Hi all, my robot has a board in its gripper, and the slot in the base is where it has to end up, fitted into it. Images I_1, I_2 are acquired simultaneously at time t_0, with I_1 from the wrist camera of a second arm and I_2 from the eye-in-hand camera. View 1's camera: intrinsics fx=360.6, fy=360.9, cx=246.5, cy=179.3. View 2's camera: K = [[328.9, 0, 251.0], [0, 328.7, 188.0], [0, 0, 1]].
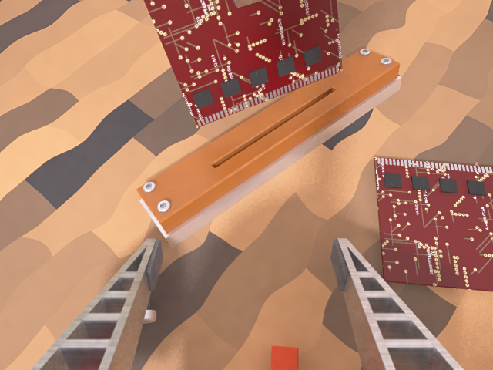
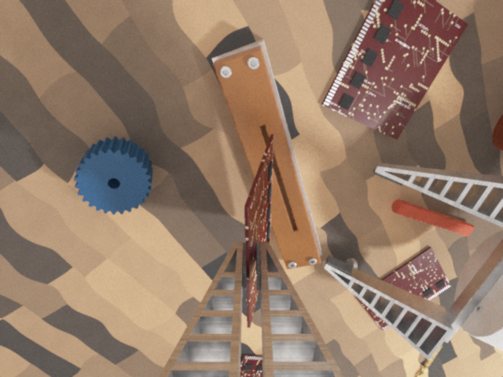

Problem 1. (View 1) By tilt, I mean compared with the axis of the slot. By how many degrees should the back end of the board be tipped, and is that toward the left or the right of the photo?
4.7°, toward the right.
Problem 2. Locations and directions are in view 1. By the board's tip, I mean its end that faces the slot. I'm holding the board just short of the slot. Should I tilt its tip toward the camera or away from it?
Away from the camera.
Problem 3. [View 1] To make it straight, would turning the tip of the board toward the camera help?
No
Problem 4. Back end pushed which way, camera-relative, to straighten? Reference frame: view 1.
Toward the camera.
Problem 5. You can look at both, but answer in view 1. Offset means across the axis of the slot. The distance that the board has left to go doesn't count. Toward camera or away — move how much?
5.9 mm toward the camera.
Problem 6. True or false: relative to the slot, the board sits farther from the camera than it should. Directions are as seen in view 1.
True
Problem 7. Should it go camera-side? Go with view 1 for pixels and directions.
Yes.
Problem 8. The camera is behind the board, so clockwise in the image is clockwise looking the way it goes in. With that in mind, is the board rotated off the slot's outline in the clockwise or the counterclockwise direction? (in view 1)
It's rotated off in the clockwise direction.
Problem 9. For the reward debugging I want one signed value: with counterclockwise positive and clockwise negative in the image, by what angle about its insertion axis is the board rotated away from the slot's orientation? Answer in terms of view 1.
-17.6°
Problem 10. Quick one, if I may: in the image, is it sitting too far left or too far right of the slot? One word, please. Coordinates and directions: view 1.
left
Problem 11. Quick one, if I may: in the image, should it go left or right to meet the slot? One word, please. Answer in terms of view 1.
right
